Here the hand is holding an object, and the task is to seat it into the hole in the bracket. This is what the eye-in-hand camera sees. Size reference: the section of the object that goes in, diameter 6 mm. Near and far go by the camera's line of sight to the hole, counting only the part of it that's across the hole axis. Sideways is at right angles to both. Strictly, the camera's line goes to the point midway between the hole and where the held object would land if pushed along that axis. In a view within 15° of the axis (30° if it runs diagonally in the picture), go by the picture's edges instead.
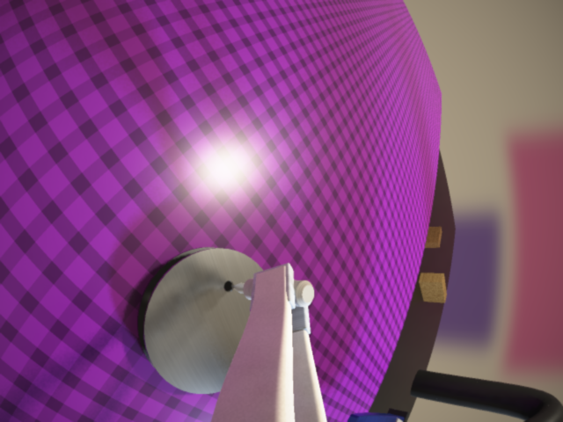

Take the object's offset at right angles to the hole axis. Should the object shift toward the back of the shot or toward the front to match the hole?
Toward the front
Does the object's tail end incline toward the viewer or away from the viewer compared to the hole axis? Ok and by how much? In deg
4 deg toward
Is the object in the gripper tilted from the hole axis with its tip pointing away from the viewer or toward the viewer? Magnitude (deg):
4 deg away
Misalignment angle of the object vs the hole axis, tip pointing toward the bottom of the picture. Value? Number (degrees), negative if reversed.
5
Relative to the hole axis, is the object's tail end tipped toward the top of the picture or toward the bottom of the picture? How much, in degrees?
5 deg up
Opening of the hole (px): [229, 286]
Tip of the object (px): [232, 286]
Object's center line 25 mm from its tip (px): [258, 289]
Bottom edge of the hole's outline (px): [227, 291]
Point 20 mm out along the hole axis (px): [249, 292]
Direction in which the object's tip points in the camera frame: [-0.69, 0.16, 0.71]
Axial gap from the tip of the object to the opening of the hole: 1 mm
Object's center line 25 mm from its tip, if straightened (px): [259, 294]
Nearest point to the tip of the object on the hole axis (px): [230, 286]
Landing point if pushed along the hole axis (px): [231, 286]
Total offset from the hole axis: 2 mm
